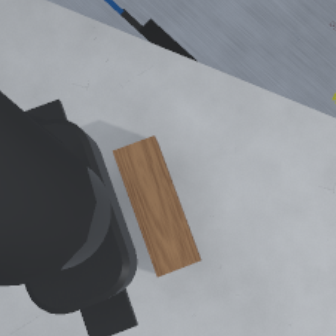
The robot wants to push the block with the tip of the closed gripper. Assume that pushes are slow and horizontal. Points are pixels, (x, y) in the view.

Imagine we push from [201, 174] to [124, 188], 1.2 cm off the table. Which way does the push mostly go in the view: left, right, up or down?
left

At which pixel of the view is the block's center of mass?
[157, 206]

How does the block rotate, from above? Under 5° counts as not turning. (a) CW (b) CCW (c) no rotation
b
